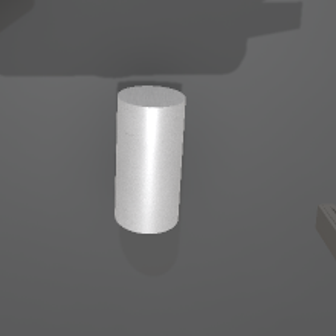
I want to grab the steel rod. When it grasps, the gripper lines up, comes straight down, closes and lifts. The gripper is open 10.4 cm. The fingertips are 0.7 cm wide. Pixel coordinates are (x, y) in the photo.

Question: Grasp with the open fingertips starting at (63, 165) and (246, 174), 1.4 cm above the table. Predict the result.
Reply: It's held firmly, and lifts cleanly.
